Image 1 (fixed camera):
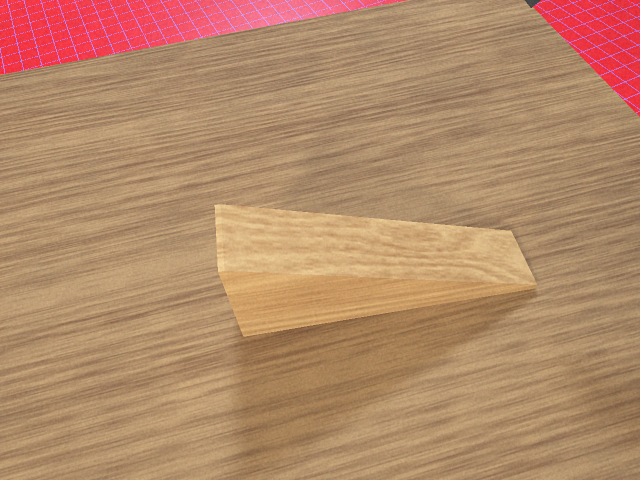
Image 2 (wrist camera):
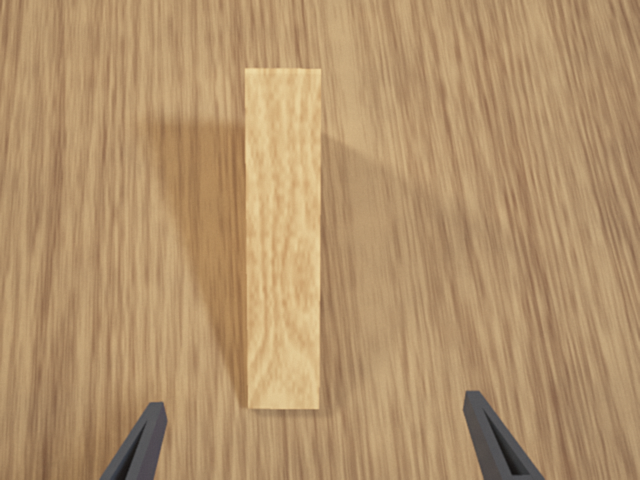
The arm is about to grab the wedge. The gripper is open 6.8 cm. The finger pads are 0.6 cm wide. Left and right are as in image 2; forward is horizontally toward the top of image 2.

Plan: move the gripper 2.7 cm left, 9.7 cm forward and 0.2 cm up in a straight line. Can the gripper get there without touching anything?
Yes.
